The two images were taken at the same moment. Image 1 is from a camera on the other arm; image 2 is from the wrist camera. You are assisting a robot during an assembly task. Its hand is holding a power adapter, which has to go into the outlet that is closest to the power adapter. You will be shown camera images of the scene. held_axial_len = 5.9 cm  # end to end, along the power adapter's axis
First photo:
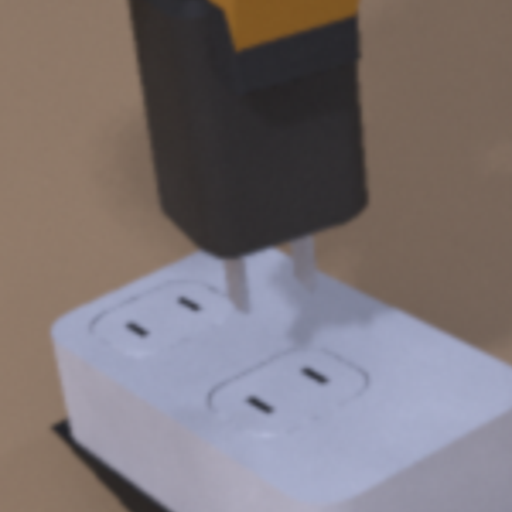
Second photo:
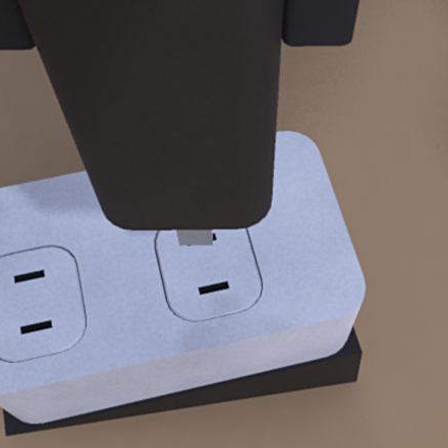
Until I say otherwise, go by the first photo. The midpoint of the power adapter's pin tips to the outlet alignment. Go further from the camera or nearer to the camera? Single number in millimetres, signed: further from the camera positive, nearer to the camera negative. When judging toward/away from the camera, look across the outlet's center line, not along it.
-0.6

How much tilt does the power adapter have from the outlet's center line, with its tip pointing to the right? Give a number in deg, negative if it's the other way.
0

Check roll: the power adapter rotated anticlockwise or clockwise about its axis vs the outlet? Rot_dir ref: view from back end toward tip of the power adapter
Clockwise

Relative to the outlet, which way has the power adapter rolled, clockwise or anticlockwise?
Clockwise
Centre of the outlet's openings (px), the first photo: (287, 390)
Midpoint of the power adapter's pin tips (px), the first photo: (273, 295)
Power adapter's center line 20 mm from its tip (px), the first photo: (260, 191)
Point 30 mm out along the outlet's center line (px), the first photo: (270, 242)
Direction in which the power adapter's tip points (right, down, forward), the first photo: [0.17, 0.81, 0.56]
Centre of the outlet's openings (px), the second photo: (207, 263)
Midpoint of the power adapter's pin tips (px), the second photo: (197, 214)
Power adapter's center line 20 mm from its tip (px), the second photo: (186, 142)
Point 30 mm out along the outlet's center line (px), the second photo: (196, 177)
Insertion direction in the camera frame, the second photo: [0.01, 0.34, 0.94]
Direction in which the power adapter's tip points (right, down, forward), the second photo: [0.01, 0.34, 0.94]
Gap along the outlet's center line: 19.4 mm
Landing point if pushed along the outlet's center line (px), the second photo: (204, 264)
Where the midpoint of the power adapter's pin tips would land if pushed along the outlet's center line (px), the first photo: (284, 388)
